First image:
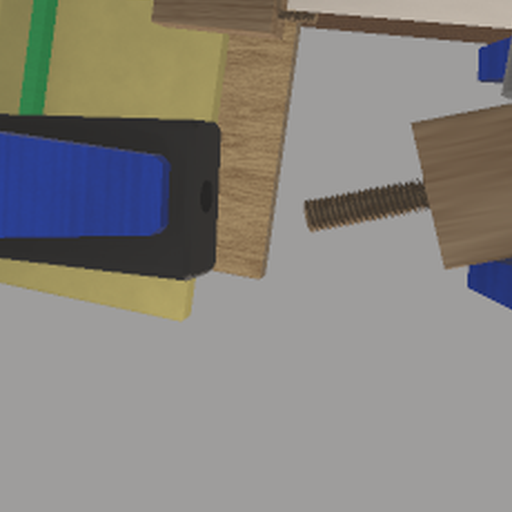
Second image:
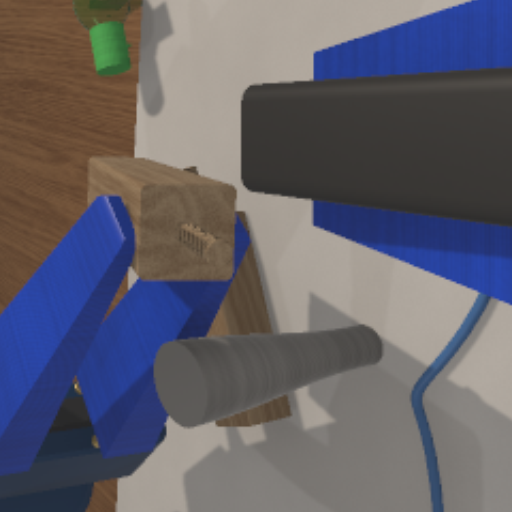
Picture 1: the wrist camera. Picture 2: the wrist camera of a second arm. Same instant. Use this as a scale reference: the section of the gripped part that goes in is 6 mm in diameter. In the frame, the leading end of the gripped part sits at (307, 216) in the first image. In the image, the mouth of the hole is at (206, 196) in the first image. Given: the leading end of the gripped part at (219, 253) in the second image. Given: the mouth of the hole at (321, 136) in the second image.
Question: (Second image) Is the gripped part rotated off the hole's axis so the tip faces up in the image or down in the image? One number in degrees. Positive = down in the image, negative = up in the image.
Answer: 6

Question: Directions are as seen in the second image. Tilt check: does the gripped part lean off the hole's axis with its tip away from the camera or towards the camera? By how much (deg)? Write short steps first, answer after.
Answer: Tip at (219, 253)
50 mm back along its center line: (152, 209)
If it were straight, that would be at (107, 223)
The difference has a component of 39.5 px away from the camera
At about 3.21 px/mm, that's 39.5 / 3.21 = 12.3 mm
Its back end leans asin(12.3 / 50) = 14° that way, so its tip points towards the camera
Answer: Towards, 14°
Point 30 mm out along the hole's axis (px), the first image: (345, 206)
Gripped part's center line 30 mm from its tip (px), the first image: (490, 181)
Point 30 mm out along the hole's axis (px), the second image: (217, 133)
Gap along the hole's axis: 28.5 mm
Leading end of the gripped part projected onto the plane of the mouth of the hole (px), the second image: (318, 280)
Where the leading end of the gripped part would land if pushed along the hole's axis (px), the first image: (159, 204)

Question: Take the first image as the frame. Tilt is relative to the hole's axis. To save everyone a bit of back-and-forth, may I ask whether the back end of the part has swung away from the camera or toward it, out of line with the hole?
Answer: Away

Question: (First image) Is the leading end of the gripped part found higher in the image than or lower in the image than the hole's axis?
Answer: Lower
